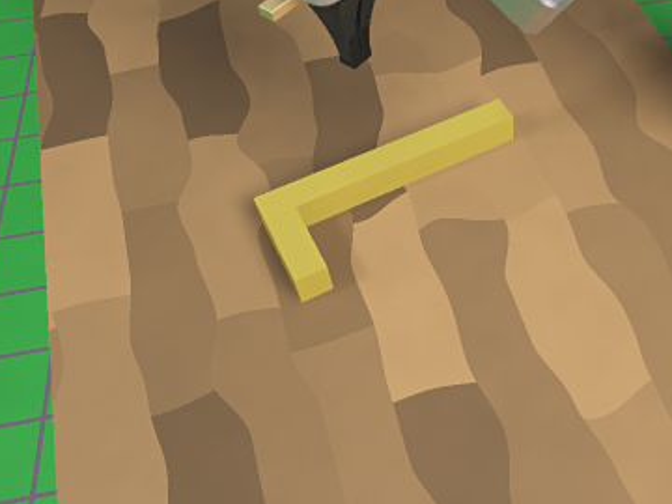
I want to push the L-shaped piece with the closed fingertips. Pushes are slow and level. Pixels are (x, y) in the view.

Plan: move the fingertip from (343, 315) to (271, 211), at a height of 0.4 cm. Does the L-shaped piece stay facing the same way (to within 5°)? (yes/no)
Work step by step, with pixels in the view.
In the view, it goes mostly up.
The center of mass is at (370, 186). Projected to the push's height, it's at (371, 192).
The push's line passes left of the center of mass.
Pushing up, left of the center of mass, turns it clockwise.
Answer: no
